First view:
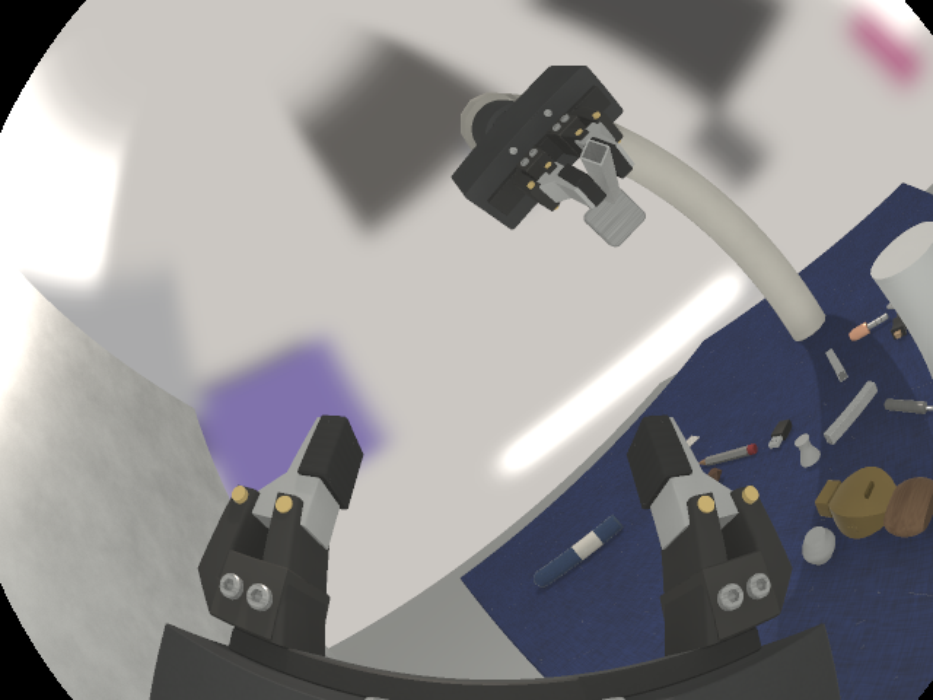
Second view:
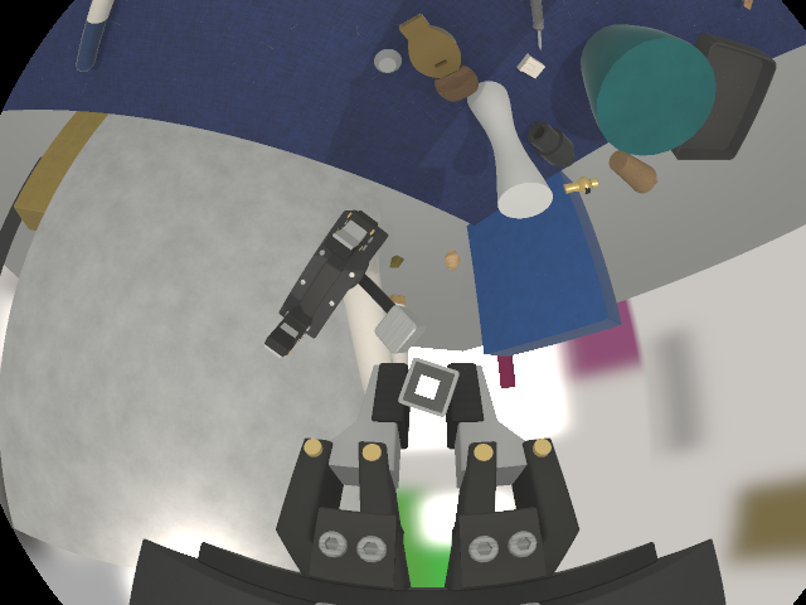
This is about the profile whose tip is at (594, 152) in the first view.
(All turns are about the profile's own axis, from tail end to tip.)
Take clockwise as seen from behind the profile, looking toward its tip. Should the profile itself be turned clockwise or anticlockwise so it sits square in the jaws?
anticlockwise

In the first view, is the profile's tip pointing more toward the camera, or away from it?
toward

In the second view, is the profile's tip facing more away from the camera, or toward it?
away
